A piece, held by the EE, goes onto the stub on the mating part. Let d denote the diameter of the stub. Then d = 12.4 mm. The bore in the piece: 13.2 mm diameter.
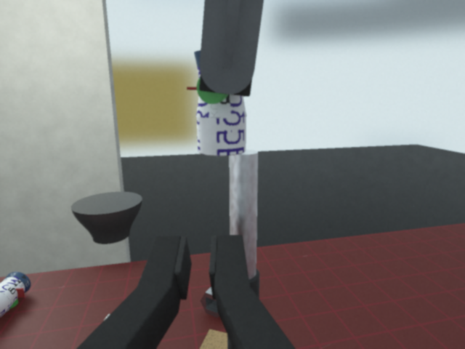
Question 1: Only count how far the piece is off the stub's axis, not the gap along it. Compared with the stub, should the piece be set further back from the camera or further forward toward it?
Further back
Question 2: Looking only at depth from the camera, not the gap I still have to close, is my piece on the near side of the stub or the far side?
It's on the near side.
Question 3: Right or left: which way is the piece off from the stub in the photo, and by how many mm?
Left, 9.0 mm
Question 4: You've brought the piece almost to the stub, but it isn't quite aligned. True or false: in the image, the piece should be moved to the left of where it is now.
False
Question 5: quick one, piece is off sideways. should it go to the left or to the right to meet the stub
to the right
